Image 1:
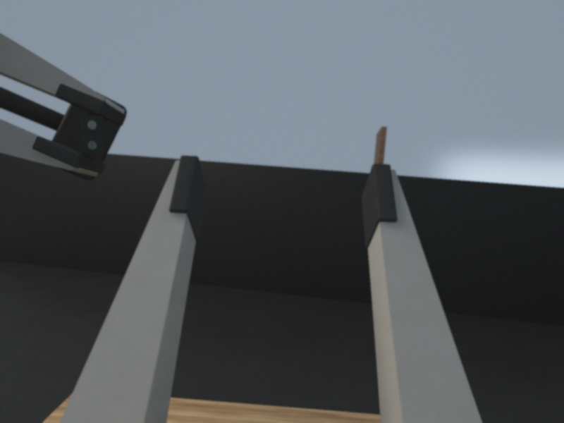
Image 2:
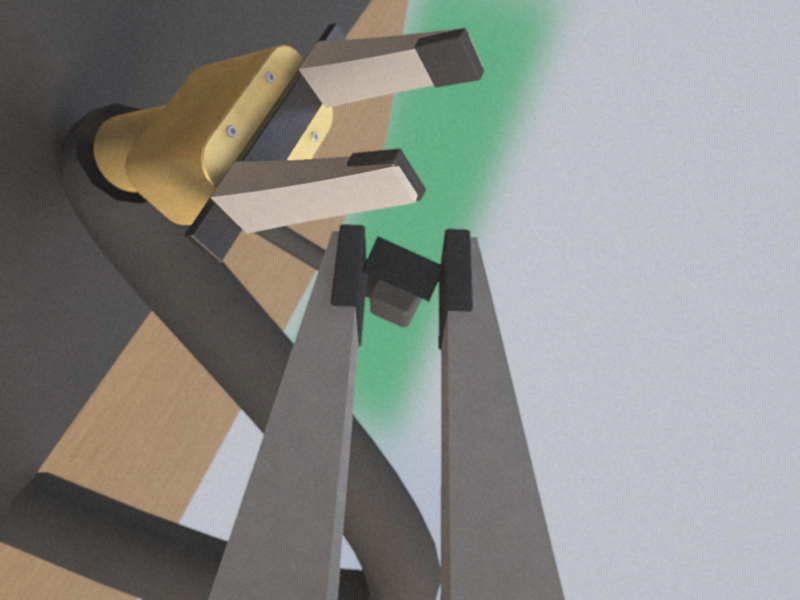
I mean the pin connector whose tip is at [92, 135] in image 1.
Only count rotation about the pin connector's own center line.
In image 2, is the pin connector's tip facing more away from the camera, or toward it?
Away
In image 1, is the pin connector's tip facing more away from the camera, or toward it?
Toward
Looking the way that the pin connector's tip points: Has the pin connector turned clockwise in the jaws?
Yes
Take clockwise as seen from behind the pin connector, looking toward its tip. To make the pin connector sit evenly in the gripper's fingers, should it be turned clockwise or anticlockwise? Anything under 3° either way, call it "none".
Anticlockwise
